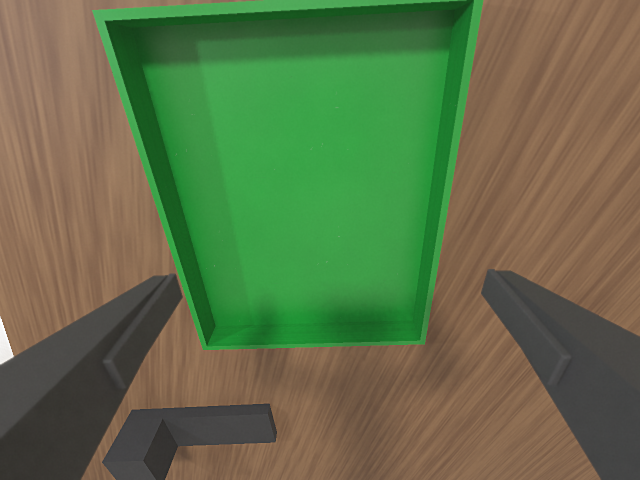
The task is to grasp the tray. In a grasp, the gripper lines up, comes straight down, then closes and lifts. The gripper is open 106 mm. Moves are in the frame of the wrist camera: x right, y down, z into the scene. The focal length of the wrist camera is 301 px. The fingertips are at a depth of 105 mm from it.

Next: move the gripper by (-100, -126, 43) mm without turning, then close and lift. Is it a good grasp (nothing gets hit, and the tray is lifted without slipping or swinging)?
No.
